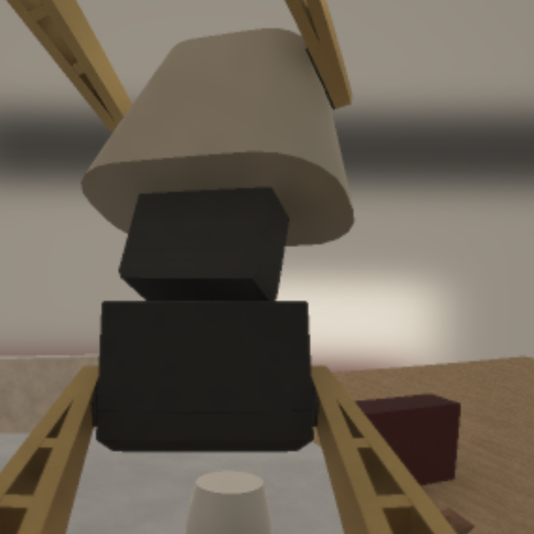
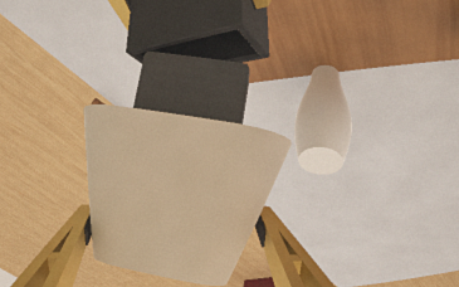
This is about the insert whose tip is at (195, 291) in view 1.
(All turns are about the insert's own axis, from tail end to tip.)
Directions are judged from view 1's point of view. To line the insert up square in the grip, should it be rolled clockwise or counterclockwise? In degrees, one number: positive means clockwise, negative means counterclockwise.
-8.8
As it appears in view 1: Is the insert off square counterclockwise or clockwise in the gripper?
Clockwise
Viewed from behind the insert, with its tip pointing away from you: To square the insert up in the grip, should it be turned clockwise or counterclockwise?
Clockwise
